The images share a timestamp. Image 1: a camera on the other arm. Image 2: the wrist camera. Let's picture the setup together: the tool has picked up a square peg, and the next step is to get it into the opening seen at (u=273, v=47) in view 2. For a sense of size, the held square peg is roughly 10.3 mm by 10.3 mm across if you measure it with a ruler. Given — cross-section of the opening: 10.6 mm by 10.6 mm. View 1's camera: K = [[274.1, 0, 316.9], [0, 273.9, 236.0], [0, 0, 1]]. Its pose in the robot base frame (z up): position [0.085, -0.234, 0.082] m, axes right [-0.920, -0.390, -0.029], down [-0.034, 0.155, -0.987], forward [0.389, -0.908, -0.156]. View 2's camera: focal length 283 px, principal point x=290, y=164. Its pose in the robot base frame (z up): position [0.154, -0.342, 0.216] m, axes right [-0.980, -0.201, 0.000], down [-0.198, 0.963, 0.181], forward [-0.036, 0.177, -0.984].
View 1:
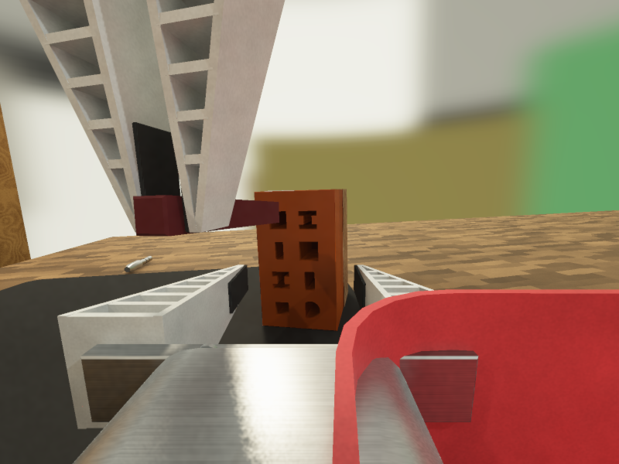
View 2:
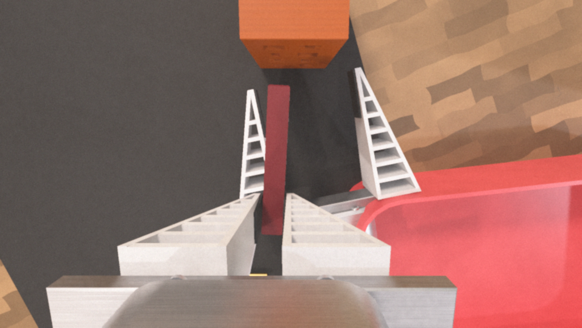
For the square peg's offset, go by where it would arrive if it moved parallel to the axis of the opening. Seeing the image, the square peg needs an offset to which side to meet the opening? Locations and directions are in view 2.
The left

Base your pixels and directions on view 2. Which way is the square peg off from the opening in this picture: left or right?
right

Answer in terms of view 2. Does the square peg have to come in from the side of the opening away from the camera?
No

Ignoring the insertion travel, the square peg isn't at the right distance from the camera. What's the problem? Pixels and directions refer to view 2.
It's too close to the camera.

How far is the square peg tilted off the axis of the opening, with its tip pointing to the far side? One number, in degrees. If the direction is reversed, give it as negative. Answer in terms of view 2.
3.3

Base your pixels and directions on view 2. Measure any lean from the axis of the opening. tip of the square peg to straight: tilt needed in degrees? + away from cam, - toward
-3.3°

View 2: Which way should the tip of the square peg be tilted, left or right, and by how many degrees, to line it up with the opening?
Left, 3.4 degrees

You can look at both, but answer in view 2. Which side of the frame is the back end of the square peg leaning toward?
Left
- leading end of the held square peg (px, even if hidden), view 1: x=270, y=212
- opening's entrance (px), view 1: x=277, y=220
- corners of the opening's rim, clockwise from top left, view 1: x=268, y=211, x=285, y=211, x=286, y=229, x=269, y=229
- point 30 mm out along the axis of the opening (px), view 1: x=256, y=226
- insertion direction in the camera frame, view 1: [0.20, -0.16, 0.97]
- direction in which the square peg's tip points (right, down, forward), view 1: [0.25, -0.10, 0.96]
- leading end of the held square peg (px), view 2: x=279, y=86
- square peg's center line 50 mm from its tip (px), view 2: x=274, y=187
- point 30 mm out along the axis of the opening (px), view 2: x=274, y=109
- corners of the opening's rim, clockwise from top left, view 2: x=261, y=45, x=284, y=45, x=284, y=50, x=264, y=50
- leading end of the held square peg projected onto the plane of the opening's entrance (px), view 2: x=279, y=45
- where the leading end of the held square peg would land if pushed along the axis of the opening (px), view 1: x=282, y=209

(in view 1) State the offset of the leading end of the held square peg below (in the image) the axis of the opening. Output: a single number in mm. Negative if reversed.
-5

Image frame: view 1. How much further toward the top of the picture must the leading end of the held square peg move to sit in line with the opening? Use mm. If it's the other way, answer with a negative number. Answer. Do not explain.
-5
